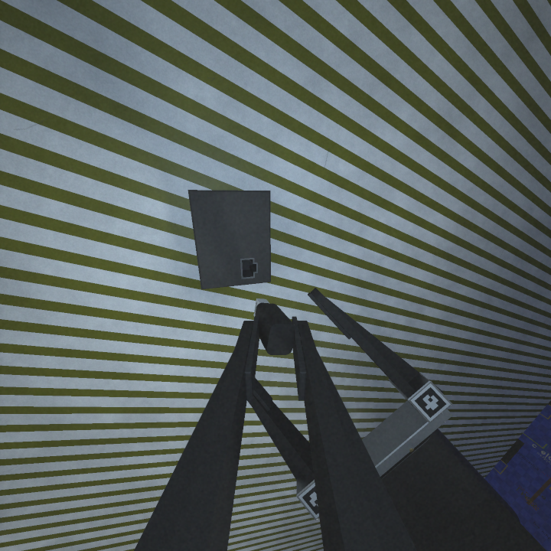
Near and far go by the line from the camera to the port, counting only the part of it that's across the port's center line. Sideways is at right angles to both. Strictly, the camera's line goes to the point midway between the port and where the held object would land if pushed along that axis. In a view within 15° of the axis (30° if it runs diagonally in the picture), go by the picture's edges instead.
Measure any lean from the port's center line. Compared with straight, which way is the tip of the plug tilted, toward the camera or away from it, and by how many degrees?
Away from the camera, 7°

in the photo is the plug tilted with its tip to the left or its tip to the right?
left

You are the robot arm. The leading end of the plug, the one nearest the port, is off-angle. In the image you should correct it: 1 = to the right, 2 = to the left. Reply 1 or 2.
1

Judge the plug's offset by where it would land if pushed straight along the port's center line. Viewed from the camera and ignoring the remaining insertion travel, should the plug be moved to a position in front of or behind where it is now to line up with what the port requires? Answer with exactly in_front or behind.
in_front

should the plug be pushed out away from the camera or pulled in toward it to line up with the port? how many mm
pulled in toward the camera, 23.2 mm

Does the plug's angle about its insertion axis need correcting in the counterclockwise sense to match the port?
Yes.
